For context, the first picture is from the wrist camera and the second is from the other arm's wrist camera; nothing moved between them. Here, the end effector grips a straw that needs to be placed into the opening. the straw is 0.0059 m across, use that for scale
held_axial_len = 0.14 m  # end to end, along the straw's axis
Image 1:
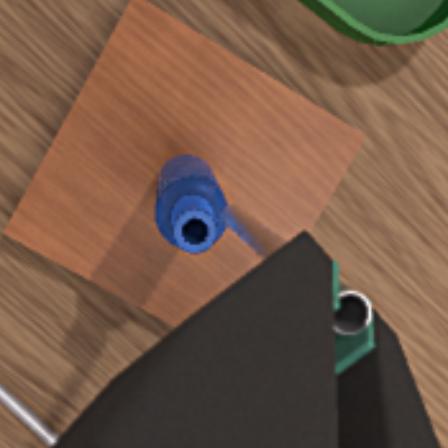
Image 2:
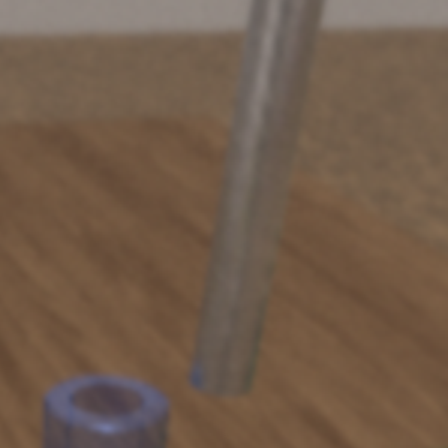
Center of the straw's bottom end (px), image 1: (232, 215)
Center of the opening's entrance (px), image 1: (195, 231)
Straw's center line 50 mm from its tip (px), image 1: (258, 236)
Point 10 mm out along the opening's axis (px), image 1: (196, 237)
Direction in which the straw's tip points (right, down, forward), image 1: [-0.16, -0.17, 0.97]
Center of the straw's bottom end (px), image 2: (220, 383)
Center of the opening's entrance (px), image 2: (106, 399)
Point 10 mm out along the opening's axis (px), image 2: (112, 301)
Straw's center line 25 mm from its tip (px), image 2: (267, 115)
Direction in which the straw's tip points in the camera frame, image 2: [-0.09, 0.88, 0.47]
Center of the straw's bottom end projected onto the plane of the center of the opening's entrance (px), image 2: (217, 406)
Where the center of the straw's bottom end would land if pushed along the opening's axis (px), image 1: (231, 214)
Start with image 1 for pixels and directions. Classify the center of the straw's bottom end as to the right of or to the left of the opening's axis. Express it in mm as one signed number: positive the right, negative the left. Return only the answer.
+10
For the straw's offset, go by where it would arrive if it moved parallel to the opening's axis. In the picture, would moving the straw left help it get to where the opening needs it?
Yes
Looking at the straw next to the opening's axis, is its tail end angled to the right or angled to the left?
Right
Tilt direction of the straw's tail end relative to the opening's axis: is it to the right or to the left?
Right
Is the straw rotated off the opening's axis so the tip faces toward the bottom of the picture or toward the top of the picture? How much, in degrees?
Down, 2 degrees
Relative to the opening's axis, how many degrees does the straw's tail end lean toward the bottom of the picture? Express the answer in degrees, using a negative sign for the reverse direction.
-2
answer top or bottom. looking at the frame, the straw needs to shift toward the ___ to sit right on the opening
bottom
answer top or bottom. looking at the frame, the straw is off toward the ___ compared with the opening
top
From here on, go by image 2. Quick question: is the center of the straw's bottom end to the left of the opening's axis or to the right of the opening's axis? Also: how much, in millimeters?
Right, 11 mm
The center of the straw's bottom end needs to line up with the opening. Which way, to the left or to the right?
Left
